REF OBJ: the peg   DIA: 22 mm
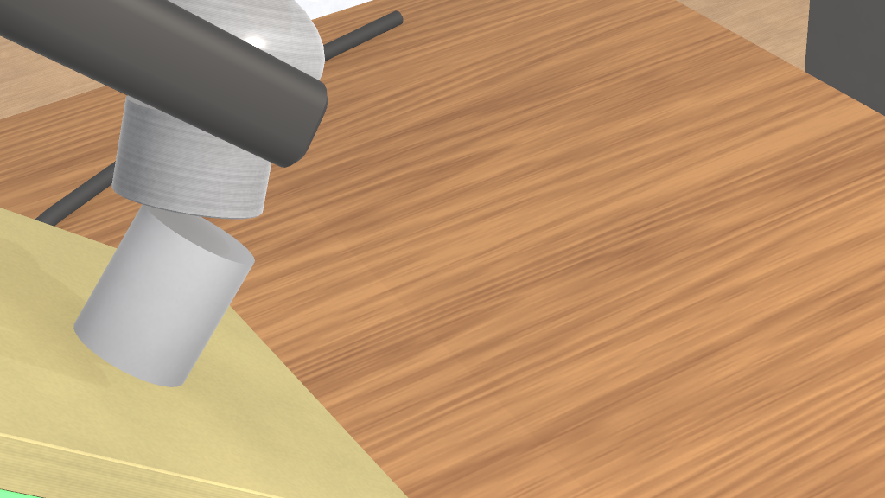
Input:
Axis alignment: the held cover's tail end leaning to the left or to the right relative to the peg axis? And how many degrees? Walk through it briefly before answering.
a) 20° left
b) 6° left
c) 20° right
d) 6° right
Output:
Leading end at (187, 200)
30 mm back along its center line: (216, 28)
If it were straight, that would be at (273, 50)
The difference has a component of 60.1 px to the left
At about 5.98 px/mm, that's 60.1 / 5.98 = 10.1 mm
Its tail end leans asin(10.1 / 30) = 20° that way, so its leading end points to the right
=> a

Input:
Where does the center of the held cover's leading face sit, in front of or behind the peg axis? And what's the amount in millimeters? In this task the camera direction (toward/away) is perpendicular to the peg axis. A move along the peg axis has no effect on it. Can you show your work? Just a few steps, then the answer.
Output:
Leading end at (187, 200), peg at (200, 231)
Gap along the axis ≈ 4.4 mm
Pushed straight on, it lands at (175, 221)
Its miss has a component of 4.0 px toward the viewer
Scale that way ≈ 1.23 px/mm
Offset = 4.0 / 1.23 = 3.3 mm
=> in front, 3.3 mm

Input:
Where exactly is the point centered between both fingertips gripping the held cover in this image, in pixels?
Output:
(240, 100)

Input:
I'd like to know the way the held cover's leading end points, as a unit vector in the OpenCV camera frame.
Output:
[-0.20, 0.96, 0.18]
